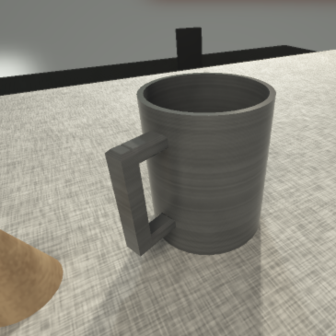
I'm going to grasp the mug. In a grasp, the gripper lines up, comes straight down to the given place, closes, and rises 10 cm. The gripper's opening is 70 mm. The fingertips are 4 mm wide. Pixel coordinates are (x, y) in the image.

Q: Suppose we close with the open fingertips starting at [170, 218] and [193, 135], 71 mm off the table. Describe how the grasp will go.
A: It's held firmly, and lifts cleanly.
